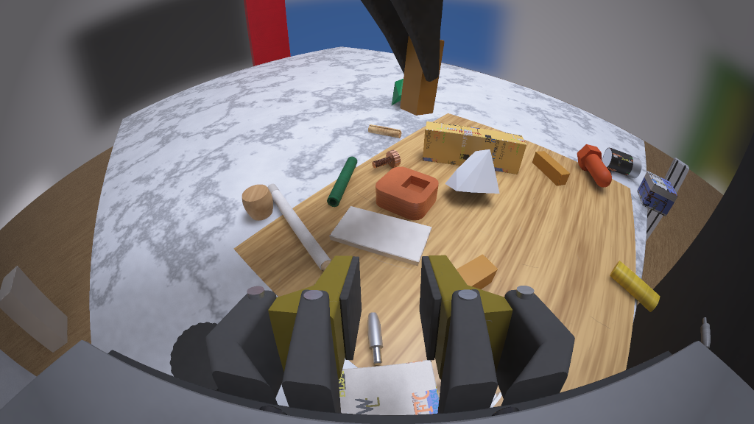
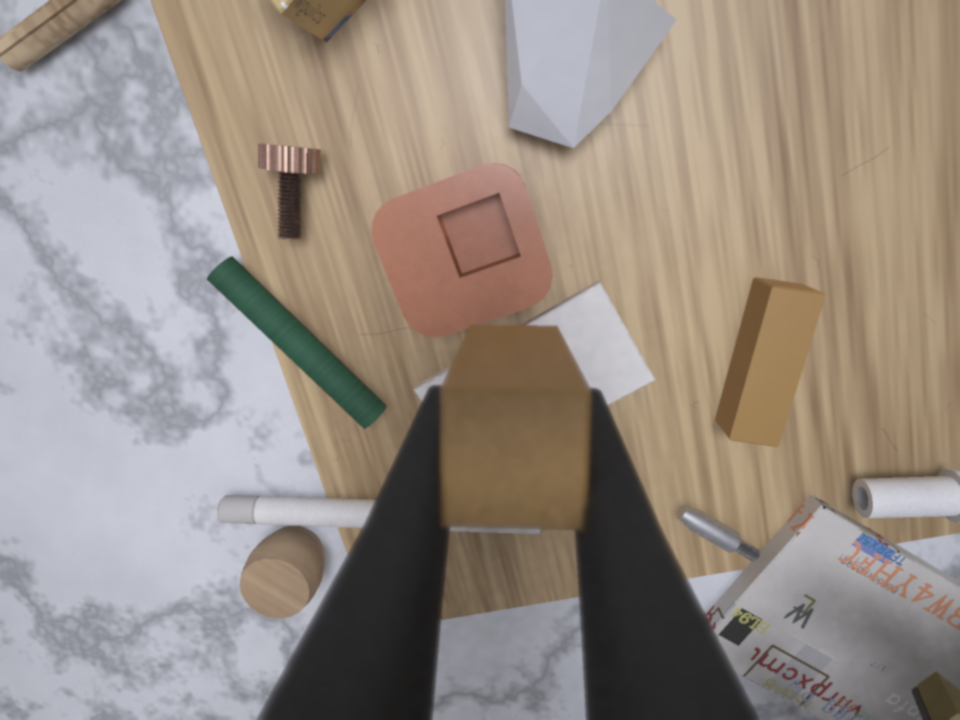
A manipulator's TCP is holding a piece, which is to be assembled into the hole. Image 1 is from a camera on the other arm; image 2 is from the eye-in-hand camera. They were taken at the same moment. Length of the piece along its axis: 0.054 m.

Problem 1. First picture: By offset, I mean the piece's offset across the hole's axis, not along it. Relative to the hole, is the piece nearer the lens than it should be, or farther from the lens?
Nearer
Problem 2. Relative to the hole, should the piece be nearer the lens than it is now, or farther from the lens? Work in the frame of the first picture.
Farther
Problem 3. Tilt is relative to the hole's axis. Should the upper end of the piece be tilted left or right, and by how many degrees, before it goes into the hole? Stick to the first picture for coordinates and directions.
Left, 5 degrees
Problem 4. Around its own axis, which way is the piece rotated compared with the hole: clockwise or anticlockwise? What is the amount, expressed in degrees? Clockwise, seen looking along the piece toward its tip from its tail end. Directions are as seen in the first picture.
Clockwise, 20°
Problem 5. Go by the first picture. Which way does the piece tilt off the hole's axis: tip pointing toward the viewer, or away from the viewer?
Toward
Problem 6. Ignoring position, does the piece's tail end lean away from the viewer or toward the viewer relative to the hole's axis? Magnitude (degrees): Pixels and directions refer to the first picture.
Away, 4°
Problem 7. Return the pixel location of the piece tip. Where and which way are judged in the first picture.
(416, 111)
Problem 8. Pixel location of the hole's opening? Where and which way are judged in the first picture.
(415, 183)
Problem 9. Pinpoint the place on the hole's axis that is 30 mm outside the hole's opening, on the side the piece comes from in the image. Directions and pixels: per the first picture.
(418, 155)
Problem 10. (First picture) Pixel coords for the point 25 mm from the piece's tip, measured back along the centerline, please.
(421, 77)
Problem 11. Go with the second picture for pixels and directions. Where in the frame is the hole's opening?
(478, 236)
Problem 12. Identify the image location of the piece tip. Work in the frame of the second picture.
(513, 366)
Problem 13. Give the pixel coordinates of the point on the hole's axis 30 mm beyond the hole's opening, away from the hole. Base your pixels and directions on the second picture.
(472, 249)
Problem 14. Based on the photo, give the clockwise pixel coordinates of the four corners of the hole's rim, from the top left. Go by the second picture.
(436, 215), (499, 192), (521, 256), (459, 278)
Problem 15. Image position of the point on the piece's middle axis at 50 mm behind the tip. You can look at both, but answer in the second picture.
(514, 450)
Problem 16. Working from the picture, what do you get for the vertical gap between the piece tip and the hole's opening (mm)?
78.6 mm
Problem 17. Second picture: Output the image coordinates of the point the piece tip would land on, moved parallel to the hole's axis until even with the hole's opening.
(514, 290)
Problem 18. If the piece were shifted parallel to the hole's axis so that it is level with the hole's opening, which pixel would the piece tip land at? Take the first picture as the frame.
(410, 196)
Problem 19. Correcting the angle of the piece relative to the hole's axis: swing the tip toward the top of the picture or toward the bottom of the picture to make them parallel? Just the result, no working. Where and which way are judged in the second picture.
Up
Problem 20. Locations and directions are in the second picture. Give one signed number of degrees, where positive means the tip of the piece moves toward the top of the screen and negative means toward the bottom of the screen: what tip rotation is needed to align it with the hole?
6
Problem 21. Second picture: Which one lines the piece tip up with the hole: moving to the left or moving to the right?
Left
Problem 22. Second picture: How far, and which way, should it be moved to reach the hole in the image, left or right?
11.4 mm left
